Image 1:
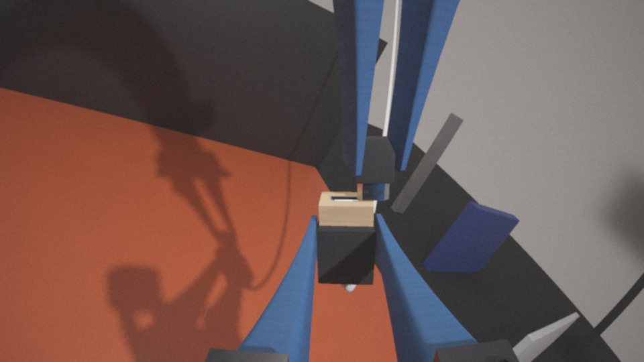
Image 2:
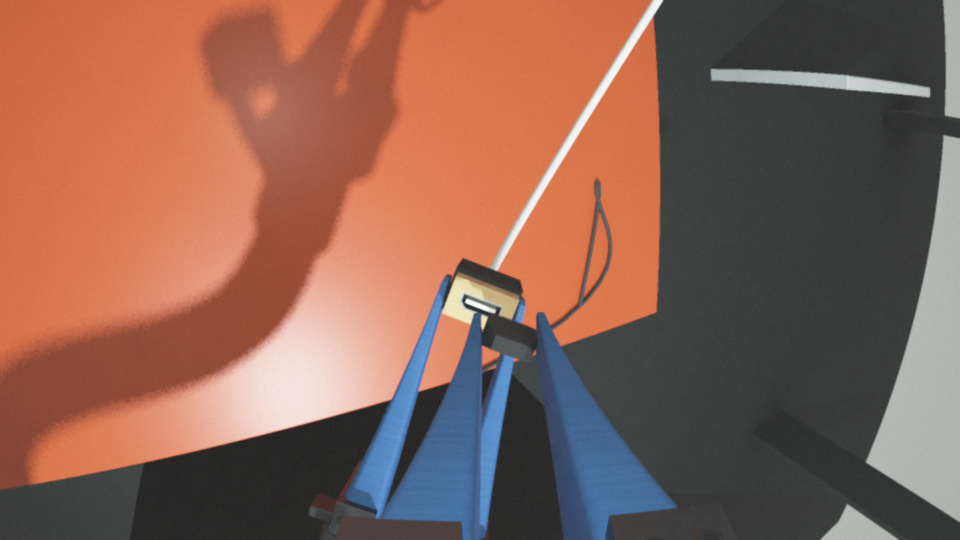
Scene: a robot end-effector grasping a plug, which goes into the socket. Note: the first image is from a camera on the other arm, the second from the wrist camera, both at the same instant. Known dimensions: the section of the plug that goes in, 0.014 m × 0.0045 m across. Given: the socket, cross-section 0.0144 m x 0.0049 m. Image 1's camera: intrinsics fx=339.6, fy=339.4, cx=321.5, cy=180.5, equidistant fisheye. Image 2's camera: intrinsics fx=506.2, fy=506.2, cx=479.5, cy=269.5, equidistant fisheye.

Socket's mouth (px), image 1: [346, 198]
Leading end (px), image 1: [372, 198]
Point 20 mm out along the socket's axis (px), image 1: [346, 156]
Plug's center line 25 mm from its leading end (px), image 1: [374, 145]
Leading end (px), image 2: [508, 324]
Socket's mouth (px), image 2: [480, 306]
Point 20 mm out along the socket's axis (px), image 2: [478, 319]
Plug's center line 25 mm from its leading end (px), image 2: [509, 344]
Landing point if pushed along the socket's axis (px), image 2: [508, 323]
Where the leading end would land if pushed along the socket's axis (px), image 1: [372, 201]
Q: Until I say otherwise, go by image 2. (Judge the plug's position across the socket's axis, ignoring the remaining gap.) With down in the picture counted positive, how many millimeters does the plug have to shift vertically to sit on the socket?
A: -6.2 mm
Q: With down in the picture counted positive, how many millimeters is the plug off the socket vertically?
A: 6.2 mm
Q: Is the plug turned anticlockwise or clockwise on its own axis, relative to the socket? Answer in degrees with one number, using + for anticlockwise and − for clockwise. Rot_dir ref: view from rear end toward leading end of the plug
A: 1
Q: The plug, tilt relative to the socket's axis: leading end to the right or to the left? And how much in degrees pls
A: 0°
